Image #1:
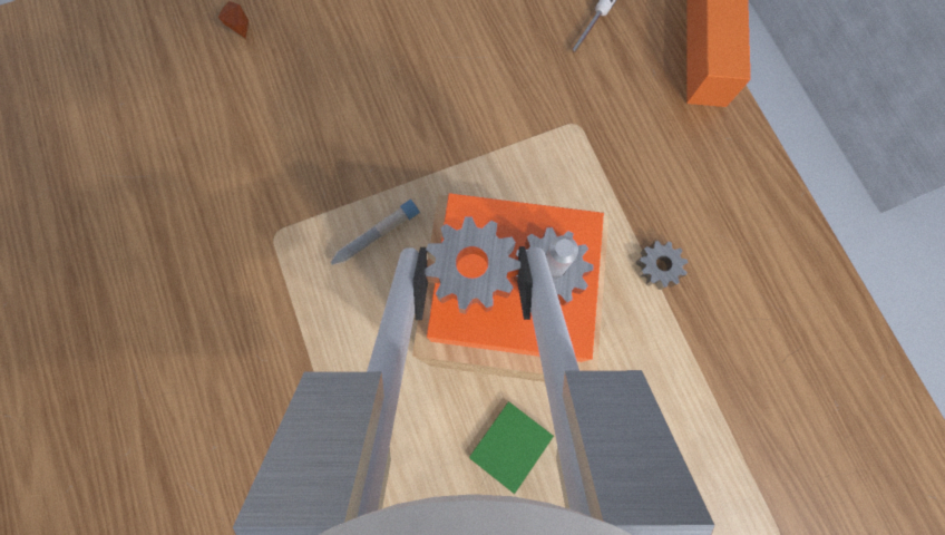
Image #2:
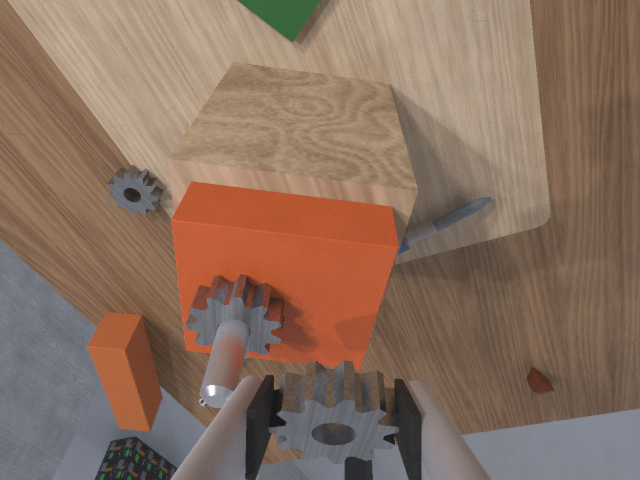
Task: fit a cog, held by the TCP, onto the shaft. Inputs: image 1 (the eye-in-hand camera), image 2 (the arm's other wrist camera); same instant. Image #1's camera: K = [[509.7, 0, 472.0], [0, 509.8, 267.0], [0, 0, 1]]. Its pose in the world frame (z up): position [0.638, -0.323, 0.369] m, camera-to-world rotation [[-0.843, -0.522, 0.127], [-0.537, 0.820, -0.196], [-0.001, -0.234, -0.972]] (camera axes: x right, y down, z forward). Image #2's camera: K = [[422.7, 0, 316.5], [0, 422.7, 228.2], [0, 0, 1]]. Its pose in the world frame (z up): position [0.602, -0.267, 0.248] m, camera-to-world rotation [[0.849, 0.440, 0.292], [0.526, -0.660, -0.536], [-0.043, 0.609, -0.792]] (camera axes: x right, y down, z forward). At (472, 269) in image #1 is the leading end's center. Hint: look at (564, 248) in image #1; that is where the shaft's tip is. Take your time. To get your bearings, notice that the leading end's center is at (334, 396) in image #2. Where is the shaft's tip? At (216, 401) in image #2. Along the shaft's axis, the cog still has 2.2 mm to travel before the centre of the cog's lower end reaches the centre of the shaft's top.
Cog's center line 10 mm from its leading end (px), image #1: (472, 262)
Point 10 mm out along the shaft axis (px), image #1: (569, 240)
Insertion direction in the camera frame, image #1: [0.00, 0.23, 0.97]
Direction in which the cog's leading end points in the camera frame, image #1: [0.00, 0.23, 0.97]
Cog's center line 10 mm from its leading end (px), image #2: (333, 430)
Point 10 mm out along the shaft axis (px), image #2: (208, 434)
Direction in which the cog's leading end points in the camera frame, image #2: [0.04, -0.61, 0.79]
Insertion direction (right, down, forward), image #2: [0.04, -0.61, 0.79]
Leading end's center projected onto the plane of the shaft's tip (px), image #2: (334, 389)
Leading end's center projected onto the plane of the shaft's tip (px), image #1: (472, 270)

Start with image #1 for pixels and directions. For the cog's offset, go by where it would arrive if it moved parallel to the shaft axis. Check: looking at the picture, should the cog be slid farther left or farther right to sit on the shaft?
Farther right

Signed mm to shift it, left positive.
-31 mm

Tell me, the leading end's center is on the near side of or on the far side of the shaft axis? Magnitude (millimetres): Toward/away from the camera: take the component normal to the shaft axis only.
Near side, 21 mm

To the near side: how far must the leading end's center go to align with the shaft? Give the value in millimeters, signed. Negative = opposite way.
-21

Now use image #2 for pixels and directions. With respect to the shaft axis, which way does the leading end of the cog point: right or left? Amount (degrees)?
0.0°
